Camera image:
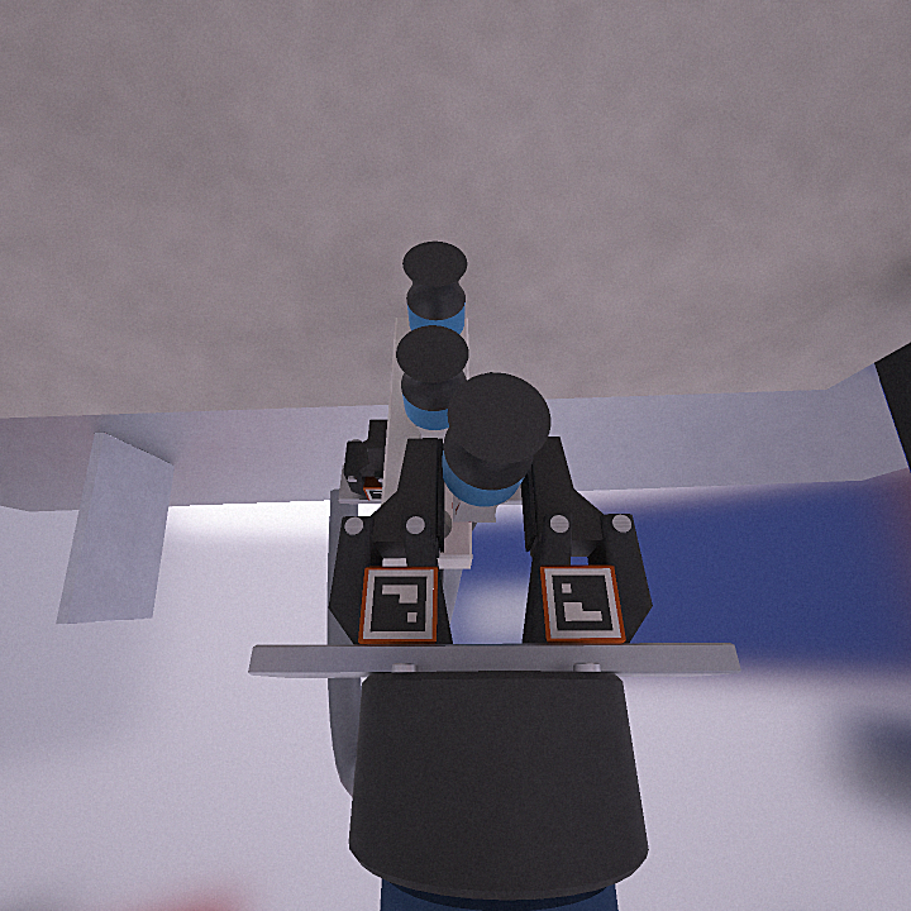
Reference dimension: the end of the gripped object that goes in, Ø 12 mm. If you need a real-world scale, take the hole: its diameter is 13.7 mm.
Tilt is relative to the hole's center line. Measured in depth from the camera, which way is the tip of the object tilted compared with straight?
Away from the camera
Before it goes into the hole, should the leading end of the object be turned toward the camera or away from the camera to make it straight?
toward
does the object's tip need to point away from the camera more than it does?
no
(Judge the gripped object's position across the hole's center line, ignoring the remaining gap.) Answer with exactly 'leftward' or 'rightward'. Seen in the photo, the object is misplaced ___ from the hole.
rightward
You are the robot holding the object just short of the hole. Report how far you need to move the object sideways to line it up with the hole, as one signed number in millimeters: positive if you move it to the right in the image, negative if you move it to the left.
-12.6 mm
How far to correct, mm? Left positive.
12.6 mm
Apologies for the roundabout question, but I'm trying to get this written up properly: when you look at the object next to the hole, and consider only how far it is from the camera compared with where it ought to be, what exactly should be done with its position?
Move it closer to the camera
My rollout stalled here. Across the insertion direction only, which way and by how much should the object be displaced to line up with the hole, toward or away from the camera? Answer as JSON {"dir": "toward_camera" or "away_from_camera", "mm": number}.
{"dir": "toward_camera", "mm": 2.1}
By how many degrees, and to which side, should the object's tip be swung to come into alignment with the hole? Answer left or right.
3.7 degrees, right
